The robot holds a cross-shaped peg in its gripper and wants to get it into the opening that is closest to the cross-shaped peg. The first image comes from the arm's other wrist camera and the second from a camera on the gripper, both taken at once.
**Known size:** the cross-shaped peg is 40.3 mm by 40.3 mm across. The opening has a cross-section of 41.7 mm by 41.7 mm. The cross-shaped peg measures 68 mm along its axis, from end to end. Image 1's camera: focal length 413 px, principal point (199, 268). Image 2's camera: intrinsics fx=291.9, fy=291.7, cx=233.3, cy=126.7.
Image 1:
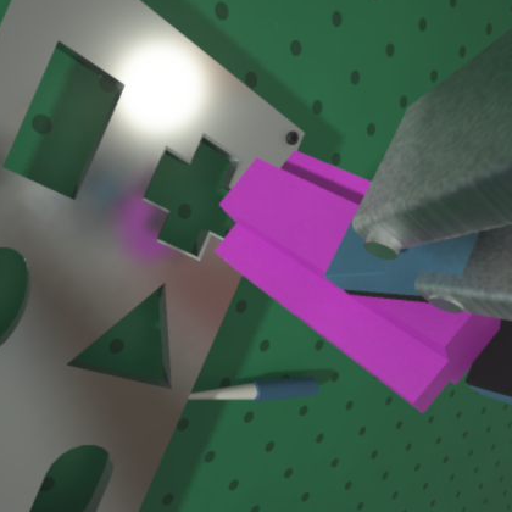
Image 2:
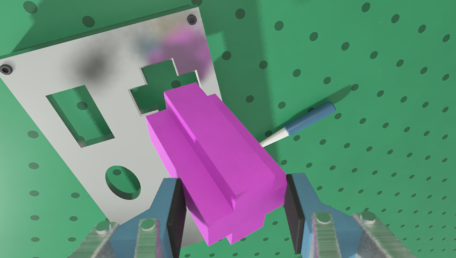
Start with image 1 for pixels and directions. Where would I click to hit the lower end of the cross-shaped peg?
(265, 214)
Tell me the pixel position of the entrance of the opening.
(201, 199)
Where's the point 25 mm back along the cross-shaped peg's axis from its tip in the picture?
(324, 249)
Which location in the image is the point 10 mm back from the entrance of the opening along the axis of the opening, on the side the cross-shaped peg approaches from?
(215, 200)
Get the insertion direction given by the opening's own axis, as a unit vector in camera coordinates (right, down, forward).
[-0.49, -0.21, 0.85]
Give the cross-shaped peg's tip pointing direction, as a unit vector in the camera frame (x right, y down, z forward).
[-0.58, -0.49, 0.65]
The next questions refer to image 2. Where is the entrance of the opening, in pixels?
(167, 94)
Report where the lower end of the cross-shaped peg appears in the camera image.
(183, 116)
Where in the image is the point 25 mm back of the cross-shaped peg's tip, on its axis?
(203, 145)
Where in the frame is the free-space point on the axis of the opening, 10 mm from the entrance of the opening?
(168, 101)
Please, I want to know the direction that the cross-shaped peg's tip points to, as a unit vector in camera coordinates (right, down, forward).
[-0.52, -0.61, 0.60]
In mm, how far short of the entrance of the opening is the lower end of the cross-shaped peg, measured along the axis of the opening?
30.9 mm
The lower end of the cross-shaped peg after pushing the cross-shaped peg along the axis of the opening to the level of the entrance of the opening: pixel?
(178, 90)
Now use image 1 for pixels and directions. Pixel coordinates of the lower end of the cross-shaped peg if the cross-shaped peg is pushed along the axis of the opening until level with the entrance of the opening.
(216, 206)
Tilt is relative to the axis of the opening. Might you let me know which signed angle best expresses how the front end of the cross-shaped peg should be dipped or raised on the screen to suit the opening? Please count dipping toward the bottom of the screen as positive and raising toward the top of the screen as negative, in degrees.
+17°
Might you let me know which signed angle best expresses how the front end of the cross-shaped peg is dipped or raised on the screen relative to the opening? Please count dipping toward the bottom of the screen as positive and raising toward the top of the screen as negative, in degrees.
-17°
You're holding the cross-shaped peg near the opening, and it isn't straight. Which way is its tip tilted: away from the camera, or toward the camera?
toward
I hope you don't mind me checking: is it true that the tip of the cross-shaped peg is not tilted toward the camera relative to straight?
No
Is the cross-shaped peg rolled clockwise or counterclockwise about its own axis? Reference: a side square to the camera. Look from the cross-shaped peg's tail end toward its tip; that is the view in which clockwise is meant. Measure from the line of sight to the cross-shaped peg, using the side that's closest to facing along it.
clockwise
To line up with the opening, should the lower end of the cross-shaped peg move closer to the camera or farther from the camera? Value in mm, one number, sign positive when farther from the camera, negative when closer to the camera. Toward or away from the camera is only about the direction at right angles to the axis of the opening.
-7.1
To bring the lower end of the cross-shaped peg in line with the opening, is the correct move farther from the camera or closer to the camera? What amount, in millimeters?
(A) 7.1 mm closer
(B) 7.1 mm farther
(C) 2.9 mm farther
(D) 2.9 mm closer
A
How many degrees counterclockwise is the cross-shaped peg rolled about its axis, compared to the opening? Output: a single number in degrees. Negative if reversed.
-10
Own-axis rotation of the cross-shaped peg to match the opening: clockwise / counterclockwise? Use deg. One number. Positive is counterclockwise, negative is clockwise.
10
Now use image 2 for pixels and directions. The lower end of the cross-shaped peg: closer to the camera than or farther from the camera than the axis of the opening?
closer
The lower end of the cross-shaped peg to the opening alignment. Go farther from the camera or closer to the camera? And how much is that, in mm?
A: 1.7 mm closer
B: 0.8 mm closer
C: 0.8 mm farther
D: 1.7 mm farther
D
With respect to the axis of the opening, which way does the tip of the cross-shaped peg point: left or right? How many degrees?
18° left
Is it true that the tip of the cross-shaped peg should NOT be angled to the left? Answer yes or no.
yes
